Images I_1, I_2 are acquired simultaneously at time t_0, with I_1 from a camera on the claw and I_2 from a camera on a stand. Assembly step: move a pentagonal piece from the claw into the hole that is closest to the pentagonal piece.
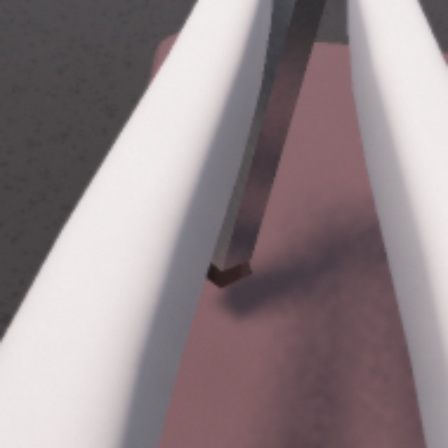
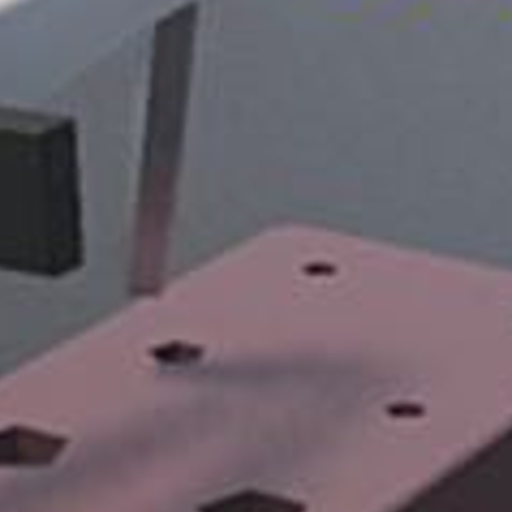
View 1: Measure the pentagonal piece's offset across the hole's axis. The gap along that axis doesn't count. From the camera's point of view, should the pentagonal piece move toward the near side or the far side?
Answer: Toward the far side.
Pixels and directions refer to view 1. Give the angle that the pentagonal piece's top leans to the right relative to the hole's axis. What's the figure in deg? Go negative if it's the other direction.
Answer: 8
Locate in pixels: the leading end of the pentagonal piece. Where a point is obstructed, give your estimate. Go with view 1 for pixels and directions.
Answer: (224, 248)
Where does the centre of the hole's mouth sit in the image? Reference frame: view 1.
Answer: (223, 263)
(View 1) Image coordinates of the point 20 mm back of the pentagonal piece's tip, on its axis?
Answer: (253, 142)
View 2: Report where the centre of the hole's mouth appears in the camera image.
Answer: (177, 352)
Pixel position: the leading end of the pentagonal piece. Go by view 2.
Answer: (142, 286)
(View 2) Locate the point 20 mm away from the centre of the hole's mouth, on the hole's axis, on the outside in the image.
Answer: (175, 226)
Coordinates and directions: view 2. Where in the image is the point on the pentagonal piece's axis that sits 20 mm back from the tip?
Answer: (155, 161)
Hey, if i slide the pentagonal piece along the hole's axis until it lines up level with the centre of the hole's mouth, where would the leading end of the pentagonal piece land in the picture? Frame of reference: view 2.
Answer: (144, 373)
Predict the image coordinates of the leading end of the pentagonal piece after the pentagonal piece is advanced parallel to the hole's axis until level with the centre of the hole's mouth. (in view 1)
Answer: (219, 313)
